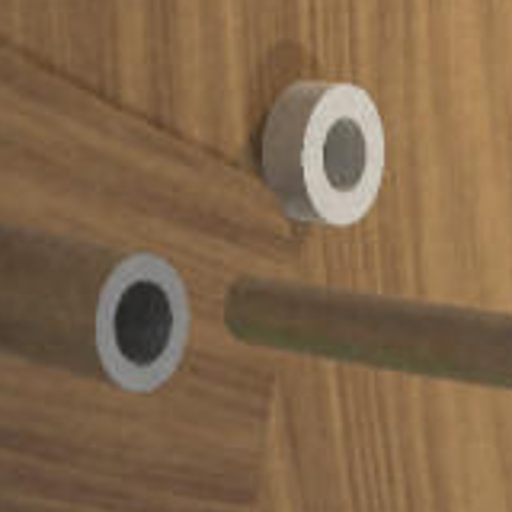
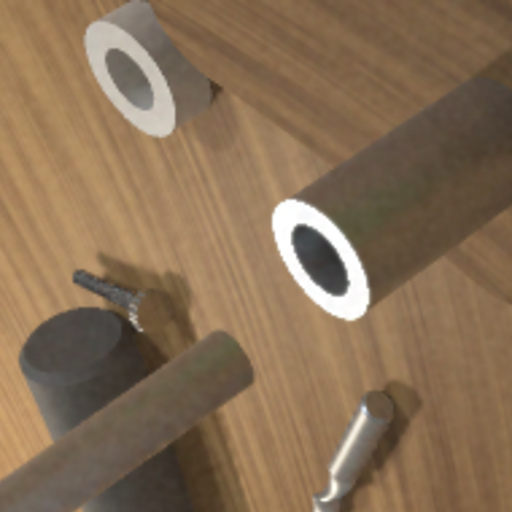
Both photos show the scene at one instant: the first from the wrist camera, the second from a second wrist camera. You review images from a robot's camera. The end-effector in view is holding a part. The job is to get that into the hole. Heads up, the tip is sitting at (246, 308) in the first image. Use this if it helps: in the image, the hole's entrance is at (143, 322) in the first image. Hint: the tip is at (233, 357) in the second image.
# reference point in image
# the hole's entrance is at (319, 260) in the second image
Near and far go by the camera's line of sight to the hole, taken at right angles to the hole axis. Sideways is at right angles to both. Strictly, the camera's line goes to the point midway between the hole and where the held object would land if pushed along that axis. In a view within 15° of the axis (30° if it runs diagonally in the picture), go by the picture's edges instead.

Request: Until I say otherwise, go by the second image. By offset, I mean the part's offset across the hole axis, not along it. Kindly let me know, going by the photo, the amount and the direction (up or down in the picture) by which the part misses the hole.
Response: Down, 3.0 mm
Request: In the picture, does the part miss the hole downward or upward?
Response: It misses downward in the picture.
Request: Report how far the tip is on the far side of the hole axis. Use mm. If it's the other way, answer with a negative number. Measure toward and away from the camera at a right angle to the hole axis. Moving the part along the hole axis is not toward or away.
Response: 2.2
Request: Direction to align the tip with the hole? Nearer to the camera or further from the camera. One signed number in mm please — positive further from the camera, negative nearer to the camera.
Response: -2.2
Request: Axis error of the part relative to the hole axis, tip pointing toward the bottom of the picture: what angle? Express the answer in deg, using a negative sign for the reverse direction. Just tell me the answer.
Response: 0
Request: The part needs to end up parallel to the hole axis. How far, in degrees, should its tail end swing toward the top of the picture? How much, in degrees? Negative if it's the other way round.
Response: 0
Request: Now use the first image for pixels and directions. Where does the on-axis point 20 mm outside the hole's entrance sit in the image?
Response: (299, 356)
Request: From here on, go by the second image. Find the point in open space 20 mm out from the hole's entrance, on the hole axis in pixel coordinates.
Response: (178, 359)
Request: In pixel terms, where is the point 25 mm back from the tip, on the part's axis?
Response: (42, 492)
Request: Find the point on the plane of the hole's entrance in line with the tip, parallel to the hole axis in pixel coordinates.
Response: (328, 289)
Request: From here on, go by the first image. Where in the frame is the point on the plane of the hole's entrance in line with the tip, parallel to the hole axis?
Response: (140, 286)
